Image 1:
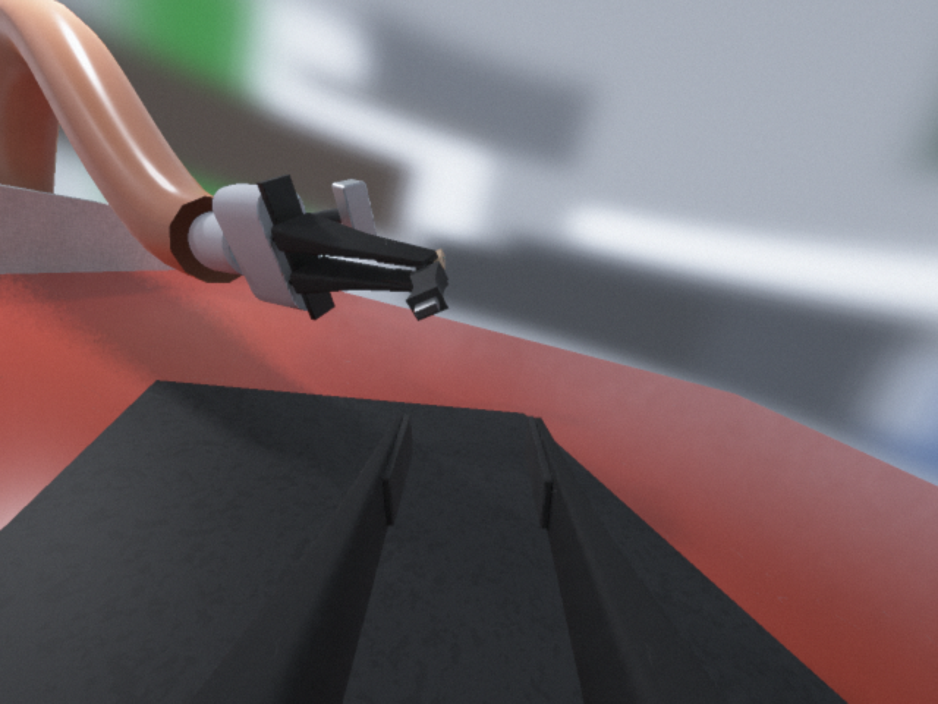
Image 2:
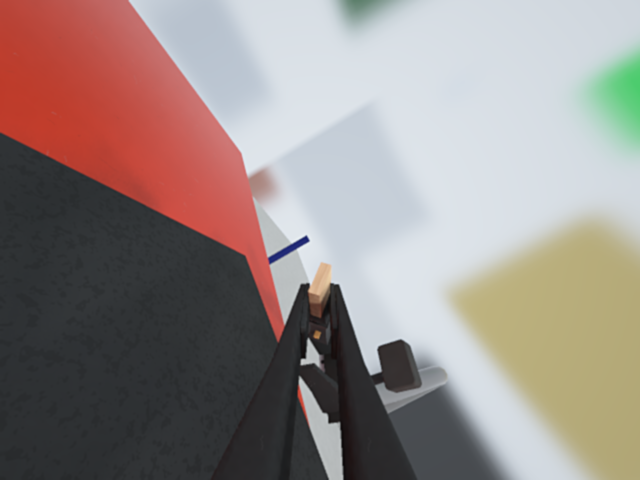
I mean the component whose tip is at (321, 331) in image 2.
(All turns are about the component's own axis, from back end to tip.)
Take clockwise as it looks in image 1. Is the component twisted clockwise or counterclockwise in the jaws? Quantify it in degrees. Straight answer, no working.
19 degrees counterclockwise
